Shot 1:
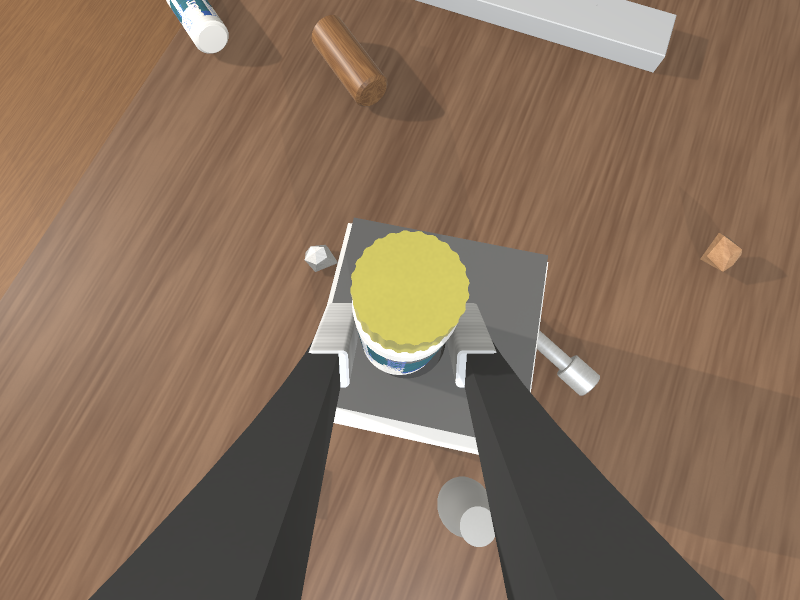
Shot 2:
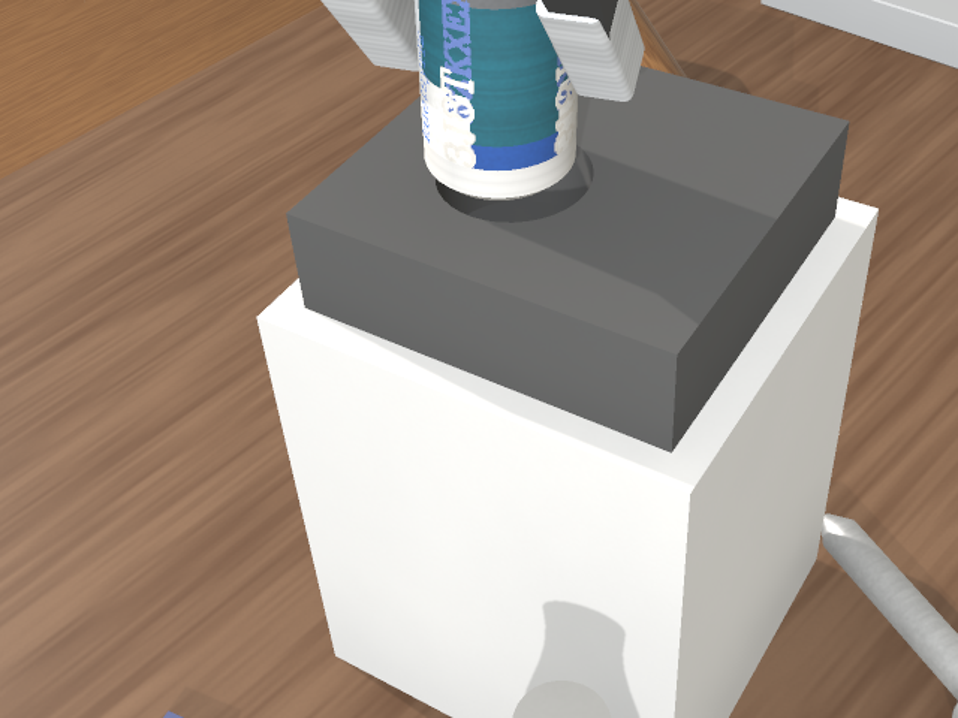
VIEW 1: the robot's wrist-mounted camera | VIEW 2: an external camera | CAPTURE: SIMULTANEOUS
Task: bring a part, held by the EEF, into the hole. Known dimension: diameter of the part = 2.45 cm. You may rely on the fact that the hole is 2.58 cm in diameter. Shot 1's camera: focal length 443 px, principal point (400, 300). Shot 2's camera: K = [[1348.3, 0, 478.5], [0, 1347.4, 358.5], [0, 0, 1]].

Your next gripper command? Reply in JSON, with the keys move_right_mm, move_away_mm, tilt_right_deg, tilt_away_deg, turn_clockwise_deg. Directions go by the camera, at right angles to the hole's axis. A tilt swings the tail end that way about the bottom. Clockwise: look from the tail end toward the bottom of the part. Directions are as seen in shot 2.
{"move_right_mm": 2.2, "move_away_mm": -1.0, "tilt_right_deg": -2, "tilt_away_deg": 1, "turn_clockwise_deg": 0}
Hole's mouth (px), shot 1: (406, 338)
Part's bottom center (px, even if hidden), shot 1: (399, 337)
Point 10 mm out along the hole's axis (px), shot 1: (406, 333)
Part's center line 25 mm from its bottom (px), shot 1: (402, 322)
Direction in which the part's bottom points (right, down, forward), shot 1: [-0.04, 0.25, 0.97]
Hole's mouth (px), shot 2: (514, 173)
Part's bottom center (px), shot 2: (500, 162)
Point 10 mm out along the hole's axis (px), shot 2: (511, 121)
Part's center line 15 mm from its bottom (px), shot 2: (498, 82)
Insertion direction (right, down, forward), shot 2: [0.06, 0.73, 0.69]
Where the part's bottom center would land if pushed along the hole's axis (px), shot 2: (500, 171)
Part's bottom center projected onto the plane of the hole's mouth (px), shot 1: (399, 338)
